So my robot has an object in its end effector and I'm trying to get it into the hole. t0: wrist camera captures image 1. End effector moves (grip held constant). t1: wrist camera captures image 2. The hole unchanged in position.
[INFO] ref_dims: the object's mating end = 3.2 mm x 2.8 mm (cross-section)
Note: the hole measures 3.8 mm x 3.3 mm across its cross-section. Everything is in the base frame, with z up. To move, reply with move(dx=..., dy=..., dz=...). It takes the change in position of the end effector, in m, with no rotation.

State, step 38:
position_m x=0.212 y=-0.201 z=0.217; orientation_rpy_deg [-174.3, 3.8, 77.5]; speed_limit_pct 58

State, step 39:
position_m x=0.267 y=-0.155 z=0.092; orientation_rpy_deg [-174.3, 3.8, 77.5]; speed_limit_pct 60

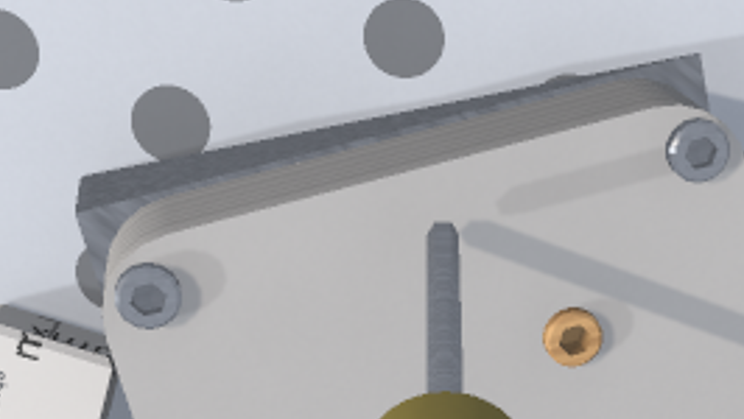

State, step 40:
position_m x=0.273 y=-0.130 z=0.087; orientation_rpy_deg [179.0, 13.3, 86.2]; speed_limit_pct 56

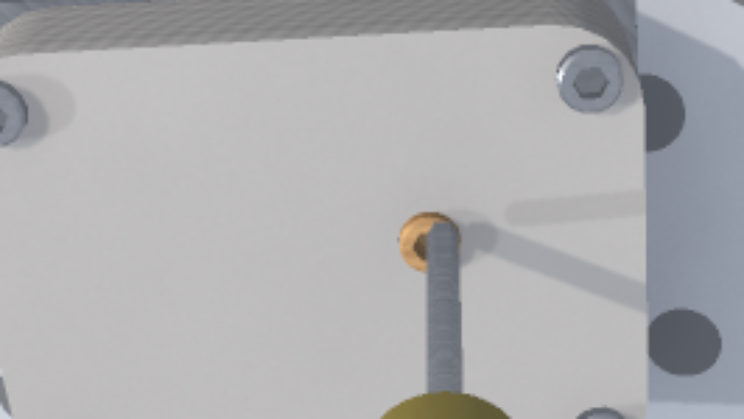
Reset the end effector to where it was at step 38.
move(dx=-0.061, dy=-0.071, dz=0.130)
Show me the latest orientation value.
[179.0, 13.3, 86.2]
